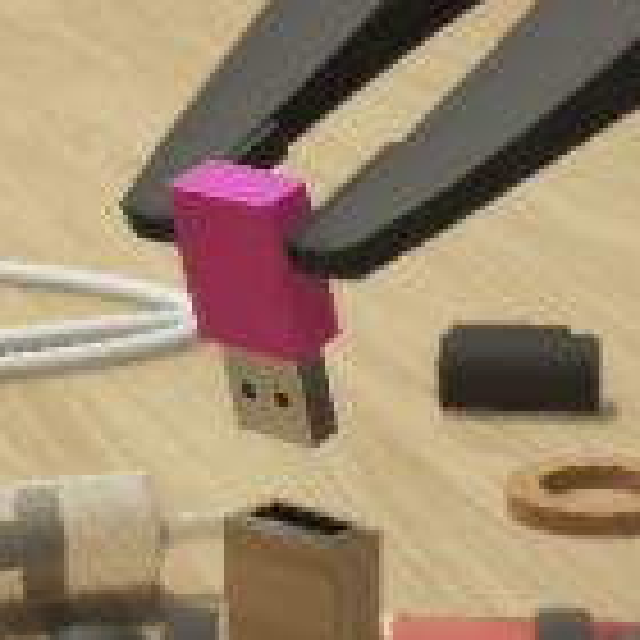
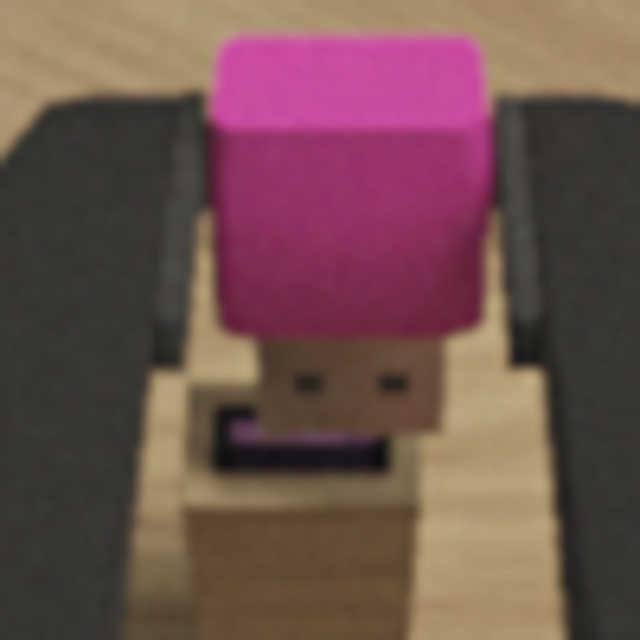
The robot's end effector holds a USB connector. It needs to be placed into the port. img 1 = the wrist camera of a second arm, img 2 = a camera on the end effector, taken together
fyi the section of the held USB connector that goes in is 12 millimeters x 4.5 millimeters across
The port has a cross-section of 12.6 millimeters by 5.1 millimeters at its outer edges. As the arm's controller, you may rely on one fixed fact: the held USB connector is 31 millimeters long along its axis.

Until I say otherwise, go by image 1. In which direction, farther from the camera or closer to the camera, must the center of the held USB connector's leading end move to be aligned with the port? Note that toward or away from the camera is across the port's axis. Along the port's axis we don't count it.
Closer
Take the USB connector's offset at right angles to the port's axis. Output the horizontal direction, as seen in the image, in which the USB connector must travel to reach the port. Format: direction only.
right
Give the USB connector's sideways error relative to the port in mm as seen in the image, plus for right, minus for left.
-1.3 mm
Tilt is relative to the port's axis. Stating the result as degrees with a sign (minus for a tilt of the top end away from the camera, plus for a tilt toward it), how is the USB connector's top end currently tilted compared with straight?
+11°
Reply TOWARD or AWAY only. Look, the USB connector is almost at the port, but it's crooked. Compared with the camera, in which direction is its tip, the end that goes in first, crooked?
AWAY
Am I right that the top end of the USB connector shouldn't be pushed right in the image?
No
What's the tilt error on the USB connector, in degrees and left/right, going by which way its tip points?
9° right
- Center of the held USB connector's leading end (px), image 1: (287, 430)
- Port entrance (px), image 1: (301, 520)
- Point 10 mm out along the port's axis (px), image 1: (299, 435)
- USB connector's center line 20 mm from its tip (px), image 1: (255, 271)
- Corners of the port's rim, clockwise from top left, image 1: (245, 513), (277, 502), (357, 526), (326, 538)
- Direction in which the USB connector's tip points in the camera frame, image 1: [0.16, 0.87, 0.47]
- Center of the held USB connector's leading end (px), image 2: (352, 408)
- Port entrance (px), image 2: (302, 439)
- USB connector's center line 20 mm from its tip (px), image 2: (350, 204)
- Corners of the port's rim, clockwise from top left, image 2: (211, 403), (395, 402), (395, 475), (208, 477)
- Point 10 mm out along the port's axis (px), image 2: (301, 381)
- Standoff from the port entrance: 9.5 mm
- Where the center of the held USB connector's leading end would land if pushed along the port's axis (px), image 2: (351, 461)
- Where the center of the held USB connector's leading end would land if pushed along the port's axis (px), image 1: (289, 510)
